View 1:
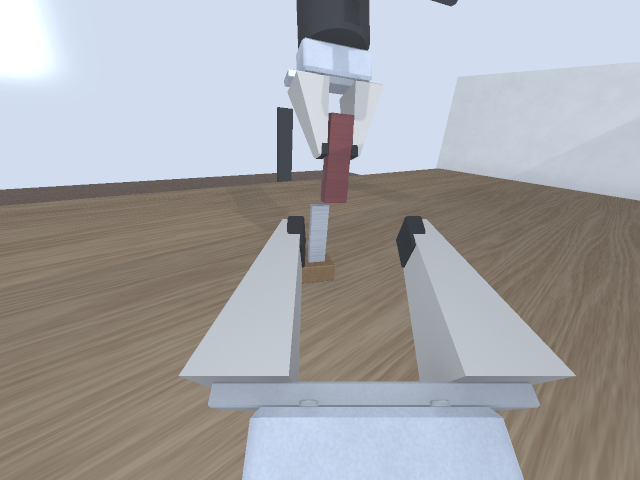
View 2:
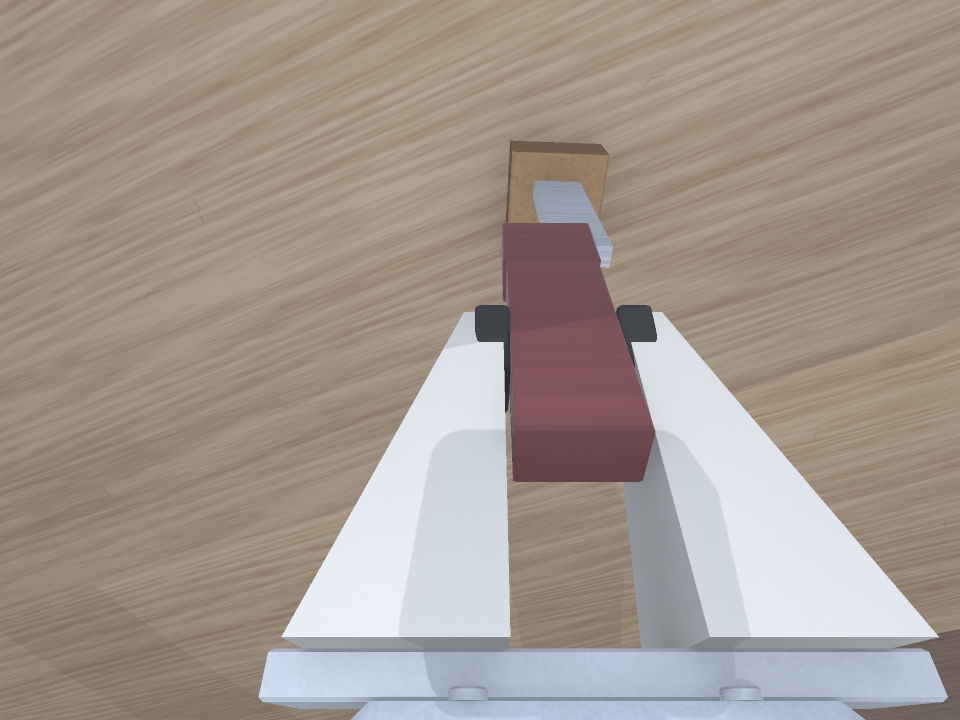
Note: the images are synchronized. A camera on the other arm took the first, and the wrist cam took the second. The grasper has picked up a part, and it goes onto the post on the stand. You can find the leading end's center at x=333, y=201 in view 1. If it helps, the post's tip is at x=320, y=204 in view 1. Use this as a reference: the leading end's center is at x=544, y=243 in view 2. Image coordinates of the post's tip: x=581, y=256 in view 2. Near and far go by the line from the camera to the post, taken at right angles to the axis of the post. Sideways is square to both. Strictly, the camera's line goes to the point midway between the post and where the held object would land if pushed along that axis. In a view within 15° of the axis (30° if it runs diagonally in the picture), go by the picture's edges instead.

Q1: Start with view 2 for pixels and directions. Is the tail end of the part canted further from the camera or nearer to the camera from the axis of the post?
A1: Further

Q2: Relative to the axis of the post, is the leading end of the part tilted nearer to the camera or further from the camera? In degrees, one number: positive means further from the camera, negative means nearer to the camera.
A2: -2.7

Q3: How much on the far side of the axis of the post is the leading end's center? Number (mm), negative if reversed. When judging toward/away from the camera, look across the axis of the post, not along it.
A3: -9.1

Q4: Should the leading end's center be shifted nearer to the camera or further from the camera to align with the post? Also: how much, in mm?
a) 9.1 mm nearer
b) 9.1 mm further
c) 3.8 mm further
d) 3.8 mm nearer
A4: b

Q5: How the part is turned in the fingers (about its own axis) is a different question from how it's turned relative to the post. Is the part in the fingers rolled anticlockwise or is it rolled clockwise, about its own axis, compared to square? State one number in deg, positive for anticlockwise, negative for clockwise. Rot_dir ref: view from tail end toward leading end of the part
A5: 0.0

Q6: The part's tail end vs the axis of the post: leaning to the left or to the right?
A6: Left

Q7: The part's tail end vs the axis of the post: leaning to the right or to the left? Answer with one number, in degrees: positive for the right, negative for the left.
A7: -2.1

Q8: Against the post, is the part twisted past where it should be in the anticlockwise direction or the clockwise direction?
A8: anticlockwise

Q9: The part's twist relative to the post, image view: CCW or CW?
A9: CCW

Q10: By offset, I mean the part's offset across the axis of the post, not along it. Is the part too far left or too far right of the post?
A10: left

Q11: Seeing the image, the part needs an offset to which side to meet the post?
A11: The right
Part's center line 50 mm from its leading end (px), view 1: x=337, y=145
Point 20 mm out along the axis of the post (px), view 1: x=321, y=183
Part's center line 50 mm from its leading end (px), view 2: x=564, y=358
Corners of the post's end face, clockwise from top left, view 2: x=552, y=244, x=613, y=246, x=609, y=267, x=550, y=265
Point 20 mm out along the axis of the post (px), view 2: x=593, y=289
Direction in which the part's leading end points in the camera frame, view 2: [0.00, -0.61, 0.80]
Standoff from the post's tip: 4.4 mm
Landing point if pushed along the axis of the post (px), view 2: x=542, y=237
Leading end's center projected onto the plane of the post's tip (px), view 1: x=332, y=206
